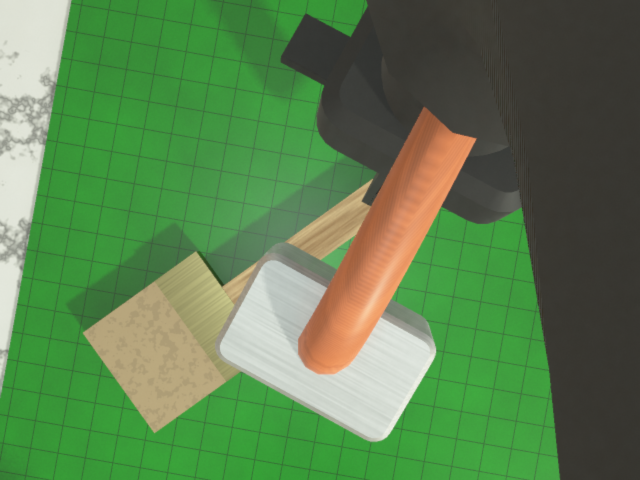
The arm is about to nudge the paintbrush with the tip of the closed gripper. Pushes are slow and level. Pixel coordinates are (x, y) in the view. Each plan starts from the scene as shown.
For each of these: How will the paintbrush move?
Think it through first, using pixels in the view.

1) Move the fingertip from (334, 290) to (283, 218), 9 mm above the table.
Center of mass: (234, 299)
Looking along the push, its line passes 45 mm right of the center of mass.
Pushing on the right turns it counterclockwise.
Answer: It slides, and turns counterclockwise by about 20° (seen from above).

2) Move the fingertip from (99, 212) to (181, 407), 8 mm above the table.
Center of mass: (234, 299)
Looking along the push, its line passes 46 mm right of the center of mass.
Pushing on the right turns it counterclockwise.
Answer: It slides, and turns counterclockwise by about 30° (seen from above).

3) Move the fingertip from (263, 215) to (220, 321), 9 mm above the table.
Center of mass: (234, 299)
Looking along the push, its line passes 2 mm right of the center of mass.
That leaves almost no lever to turn it.
Answer: It slides along with almost no turn.

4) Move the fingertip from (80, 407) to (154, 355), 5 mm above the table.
Center of mass: (234, 299)
The line of the push goes through the center of mass.
That leaves almost no lever to turn it.
Answer: It slides along with almost no turn.

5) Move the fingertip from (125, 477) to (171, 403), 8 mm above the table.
Center of mass: (234, 299)
Looking along the push, its line passes 1 mm right of the center of mass.
That leaves almost no lever to turn it.
Answer: It slides along with almost no turn.

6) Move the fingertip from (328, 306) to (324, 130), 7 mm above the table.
Center of mass: (234, 299)
Looking along the push, its line passes 48 mm right of the center of mass.
Pushing on the right turns it counterclockwise.
Answer: It slides, and turns counterclockwise by about 25° (seen from above).
